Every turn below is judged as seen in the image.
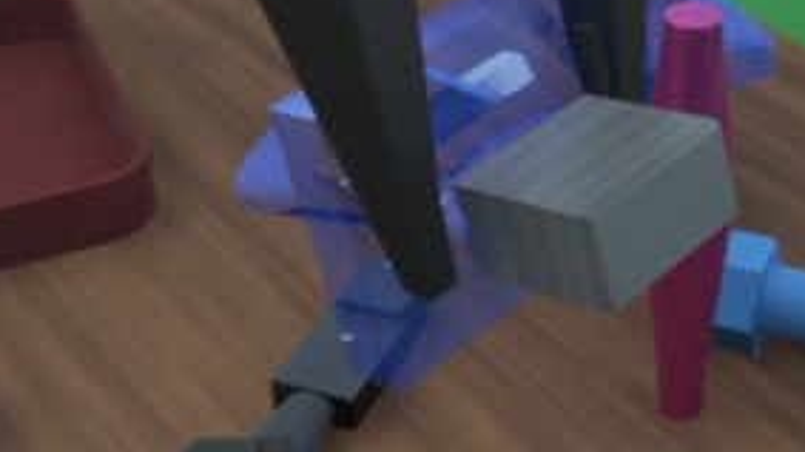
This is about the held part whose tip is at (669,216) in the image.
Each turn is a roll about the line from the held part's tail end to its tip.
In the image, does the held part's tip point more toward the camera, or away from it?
toward
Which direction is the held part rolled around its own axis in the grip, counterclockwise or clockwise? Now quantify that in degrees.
counterclockwise, 4°
